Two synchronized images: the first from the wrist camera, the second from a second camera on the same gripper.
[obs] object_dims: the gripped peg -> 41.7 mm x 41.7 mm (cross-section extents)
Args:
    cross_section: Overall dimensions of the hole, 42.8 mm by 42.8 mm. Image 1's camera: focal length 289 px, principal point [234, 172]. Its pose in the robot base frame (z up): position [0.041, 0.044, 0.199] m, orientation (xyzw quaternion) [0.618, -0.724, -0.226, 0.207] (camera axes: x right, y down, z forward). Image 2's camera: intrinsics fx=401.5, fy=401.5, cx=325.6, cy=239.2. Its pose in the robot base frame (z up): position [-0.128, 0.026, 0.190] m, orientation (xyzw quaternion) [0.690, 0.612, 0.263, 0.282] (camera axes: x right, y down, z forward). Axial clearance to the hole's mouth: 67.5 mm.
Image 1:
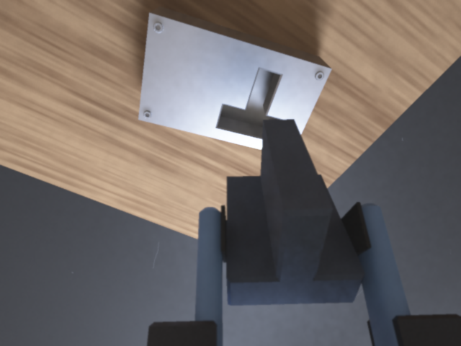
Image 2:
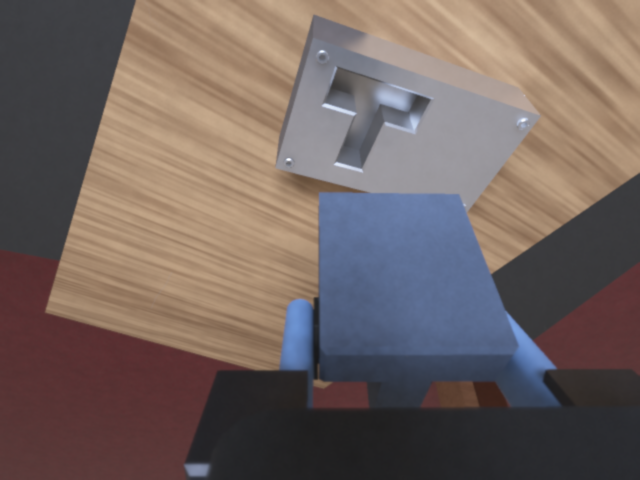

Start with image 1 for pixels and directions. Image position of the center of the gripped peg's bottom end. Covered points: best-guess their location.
[274, 162]
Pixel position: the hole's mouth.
[258, 105]
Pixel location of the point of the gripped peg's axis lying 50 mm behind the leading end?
[297, 257]
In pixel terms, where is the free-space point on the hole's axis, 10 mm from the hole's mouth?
[260, 112]
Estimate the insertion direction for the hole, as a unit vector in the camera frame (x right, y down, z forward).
[-0.02, -0.58, 0.81]
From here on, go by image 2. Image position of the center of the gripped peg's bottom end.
[380, 239]
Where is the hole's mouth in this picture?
[366, 129]
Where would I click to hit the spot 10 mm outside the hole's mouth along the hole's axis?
[368, 141]
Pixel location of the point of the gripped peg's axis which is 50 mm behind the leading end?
[402, 383]
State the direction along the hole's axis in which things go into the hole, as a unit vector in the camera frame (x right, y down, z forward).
[-0.02, -0.71, 0.70]
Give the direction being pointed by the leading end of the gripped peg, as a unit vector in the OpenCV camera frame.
[-0.02, -0.71, 0.70]
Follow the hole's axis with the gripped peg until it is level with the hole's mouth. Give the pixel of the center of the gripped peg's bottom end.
[363, 133]
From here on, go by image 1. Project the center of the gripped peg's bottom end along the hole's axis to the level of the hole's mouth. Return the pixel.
[260, 102]
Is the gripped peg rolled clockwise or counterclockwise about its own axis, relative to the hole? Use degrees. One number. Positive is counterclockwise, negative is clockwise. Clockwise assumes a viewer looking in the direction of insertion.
17
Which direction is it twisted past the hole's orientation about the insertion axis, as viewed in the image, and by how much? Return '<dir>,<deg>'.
counterclockwise,17
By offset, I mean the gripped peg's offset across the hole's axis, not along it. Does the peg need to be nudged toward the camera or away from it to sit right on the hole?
Away from it
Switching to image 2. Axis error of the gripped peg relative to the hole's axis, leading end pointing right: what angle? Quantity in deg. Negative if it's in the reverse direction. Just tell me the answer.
0
